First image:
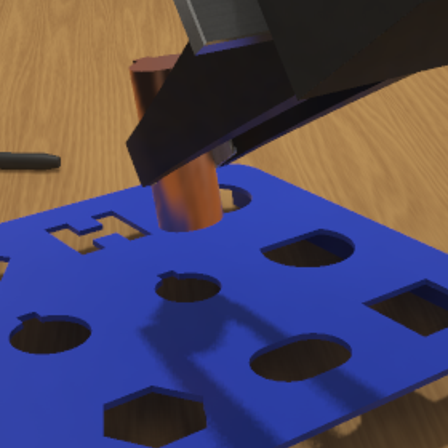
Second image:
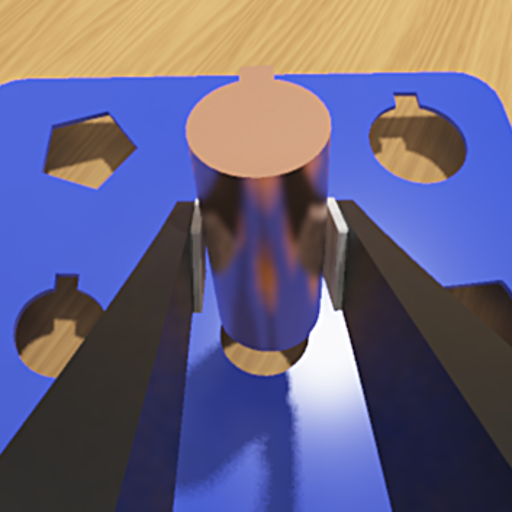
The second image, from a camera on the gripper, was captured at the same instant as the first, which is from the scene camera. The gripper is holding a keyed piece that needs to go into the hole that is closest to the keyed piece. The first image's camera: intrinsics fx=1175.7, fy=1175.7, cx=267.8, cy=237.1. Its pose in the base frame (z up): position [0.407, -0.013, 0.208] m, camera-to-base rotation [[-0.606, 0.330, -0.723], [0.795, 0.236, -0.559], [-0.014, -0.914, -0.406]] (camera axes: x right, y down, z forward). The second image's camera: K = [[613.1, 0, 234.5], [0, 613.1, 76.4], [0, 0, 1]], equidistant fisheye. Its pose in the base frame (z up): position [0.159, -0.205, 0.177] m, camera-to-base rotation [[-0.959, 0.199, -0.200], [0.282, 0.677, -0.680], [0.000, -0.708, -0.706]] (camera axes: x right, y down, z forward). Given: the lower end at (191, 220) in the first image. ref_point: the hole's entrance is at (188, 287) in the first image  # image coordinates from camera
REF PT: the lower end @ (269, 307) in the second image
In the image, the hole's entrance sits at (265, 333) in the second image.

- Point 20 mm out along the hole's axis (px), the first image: (185, 234)
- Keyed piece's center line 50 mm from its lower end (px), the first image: (164, 74)
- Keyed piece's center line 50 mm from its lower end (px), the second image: (259, 142)
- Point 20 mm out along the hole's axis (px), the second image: (268, 302)
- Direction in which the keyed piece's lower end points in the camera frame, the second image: [0.07, 0.79, 0.61]
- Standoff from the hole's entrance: 26.8 mm
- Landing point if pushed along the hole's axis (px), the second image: (264, 348)
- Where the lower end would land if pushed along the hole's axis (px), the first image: (194, 291)

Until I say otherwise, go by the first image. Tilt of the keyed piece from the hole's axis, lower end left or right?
Right

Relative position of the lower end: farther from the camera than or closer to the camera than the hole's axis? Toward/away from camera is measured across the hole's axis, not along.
Closer

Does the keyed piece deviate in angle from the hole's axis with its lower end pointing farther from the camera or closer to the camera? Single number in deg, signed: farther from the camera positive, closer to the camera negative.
-4

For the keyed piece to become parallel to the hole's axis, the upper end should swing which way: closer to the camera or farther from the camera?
Closer

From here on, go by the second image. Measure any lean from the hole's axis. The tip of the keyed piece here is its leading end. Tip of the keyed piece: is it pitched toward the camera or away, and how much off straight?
Toward, 6°
